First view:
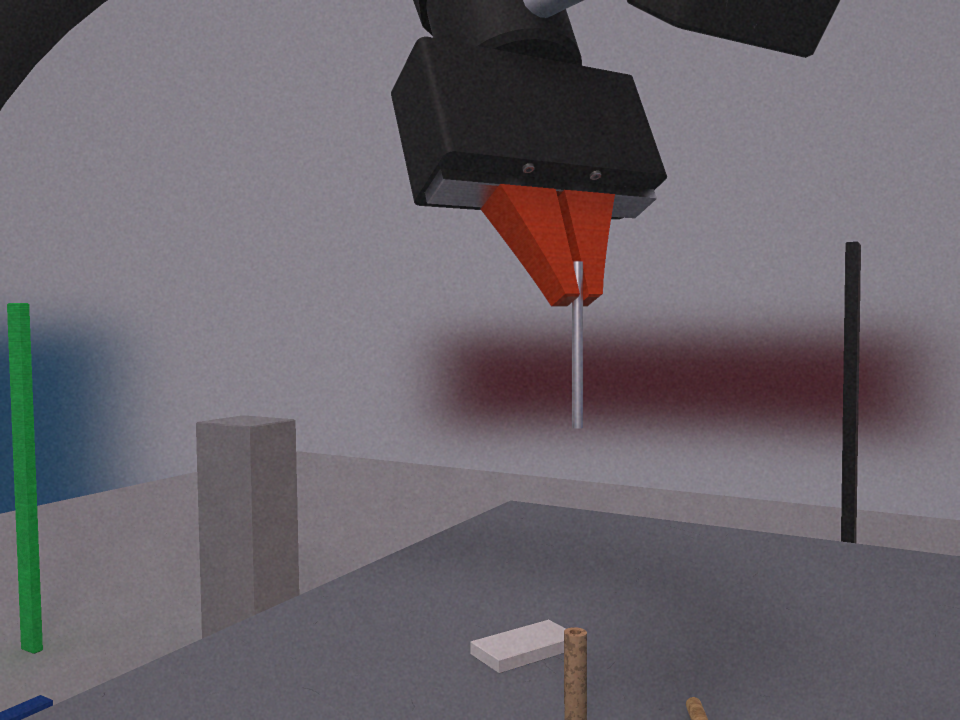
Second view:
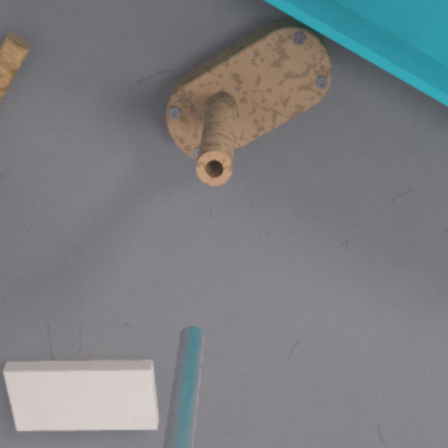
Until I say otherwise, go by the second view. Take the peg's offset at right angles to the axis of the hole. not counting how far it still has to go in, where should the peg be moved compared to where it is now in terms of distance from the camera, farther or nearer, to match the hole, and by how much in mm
farther, 2 mm
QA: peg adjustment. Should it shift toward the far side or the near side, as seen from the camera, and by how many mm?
Far side, 2 mm
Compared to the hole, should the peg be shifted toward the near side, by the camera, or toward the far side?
Toward the far side, 2 mm.
